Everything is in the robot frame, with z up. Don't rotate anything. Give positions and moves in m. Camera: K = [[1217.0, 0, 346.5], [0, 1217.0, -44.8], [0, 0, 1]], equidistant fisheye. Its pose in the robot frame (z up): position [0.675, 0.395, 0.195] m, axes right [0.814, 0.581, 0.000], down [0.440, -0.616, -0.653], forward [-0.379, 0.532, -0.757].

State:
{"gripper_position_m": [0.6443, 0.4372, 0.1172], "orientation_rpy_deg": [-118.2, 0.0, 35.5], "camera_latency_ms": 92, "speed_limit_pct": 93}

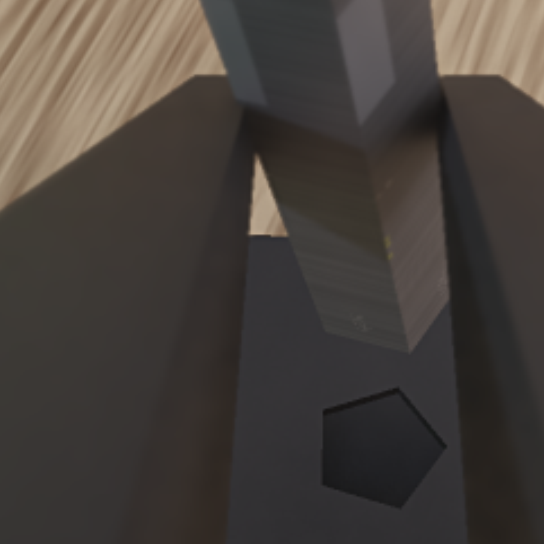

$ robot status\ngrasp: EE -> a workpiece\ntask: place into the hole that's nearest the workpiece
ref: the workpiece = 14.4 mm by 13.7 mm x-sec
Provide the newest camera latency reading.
92 ms
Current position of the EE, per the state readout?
[0.6443, 0.4372, 0.1172]
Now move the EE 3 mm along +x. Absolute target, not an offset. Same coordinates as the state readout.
[0.6473, 0.4372, 0.1172]
